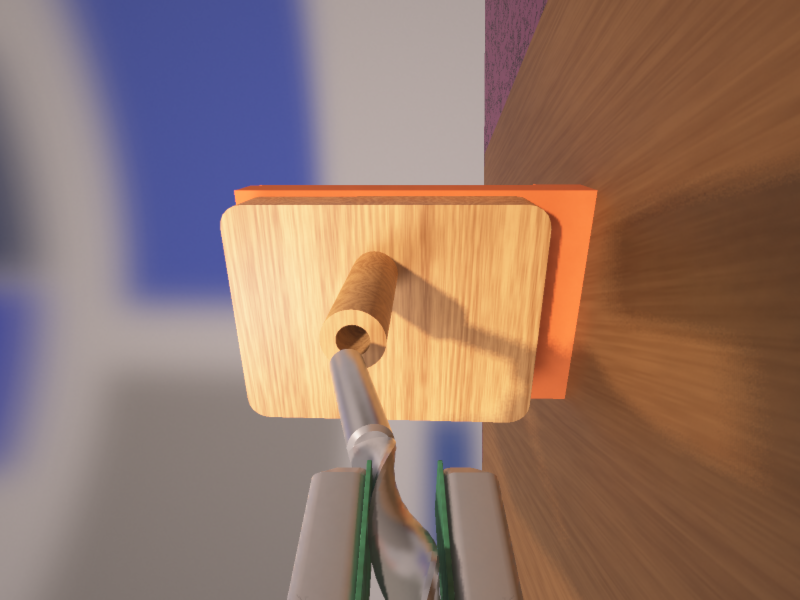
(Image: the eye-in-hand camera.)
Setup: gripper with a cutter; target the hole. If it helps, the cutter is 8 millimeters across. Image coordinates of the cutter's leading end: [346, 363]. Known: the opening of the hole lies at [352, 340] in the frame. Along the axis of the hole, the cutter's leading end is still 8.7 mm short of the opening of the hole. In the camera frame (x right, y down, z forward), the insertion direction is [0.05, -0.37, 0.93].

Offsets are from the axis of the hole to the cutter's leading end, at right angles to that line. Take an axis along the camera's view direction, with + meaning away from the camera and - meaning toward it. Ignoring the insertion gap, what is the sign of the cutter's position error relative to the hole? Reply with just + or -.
+

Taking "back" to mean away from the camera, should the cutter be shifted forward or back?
forward

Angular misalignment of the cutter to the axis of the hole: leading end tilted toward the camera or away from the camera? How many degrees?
Away, 8.1°

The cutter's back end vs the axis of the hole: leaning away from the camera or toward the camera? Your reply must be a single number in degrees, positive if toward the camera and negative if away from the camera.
8.1

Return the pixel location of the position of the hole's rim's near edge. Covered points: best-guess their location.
[357, 325]

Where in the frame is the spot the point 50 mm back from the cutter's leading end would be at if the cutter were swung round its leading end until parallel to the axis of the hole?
[279, 570]

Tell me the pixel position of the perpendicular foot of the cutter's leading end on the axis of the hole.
[347, 358]

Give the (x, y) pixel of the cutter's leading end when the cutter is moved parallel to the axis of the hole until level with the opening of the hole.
[352, 345]
